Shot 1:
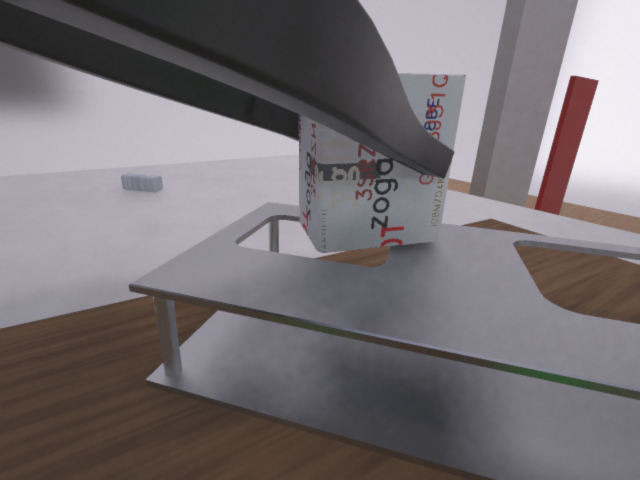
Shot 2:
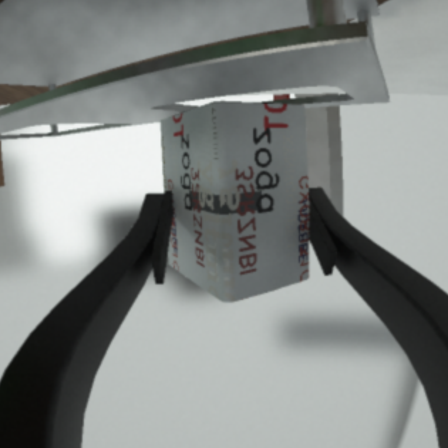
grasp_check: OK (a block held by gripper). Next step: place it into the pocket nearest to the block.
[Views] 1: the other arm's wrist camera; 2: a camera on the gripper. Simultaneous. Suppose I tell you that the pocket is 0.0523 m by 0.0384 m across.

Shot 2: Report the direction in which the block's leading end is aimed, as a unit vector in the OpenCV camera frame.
[-0.05, -1.00, -0.04]
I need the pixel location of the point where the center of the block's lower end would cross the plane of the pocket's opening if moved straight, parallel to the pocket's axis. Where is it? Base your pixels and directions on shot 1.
[365, 233]
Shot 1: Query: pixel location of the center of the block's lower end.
[365, 230]
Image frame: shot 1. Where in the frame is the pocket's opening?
[318, 236]
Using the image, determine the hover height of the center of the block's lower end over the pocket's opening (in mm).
1.3
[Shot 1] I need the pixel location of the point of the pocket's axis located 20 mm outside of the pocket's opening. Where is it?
[320, 182]
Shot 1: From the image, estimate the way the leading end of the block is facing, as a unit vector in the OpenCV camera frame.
[-0.02, 0.91, 0.40]
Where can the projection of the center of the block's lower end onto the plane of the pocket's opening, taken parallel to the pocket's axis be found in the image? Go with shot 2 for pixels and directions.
[225, 109]
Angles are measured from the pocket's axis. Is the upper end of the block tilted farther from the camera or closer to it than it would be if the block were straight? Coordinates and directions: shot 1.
closer
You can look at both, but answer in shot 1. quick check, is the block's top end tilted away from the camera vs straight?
no
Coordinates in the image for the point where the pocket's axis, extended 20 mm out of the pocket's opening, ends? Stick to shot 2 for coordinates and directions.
[260, 171]
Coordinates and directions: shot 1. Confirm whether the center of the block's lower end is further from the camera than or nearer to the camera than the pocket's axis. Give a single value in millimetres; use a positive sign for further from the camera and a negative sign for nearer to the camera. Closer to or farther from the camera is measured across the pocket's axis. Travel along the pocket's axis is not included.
6.5
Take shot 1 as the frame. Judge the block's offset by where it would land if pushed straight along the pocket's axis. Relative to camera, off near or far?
Far
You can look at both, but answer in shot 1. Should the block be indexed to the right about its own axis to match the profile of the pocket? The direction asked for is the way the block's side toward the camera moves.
no
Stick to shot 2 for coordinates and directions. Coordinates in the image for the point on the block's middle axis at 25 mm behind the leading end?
[229, 188]
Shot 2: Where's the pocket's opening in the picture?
[256, 102]
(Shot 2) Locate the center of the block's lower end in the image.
[225, 112]
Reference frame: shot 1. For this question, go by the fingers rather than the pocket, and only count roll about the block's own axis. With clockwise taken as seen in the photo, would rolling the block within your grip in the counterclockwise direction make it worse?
No
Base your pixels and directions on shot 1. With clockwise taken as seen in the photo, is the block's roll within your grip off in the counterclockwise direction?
No
